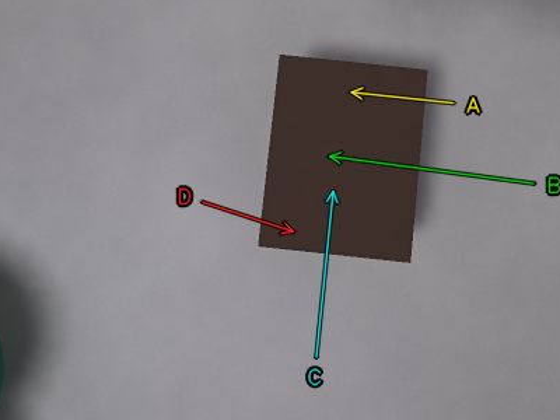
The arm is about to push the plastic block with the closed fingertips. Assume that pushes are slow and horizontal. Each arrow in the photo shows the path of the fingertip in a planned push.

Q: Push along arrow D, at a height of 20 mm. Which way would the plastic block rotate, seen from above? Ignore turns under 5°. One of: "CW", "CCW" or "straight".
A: CCW
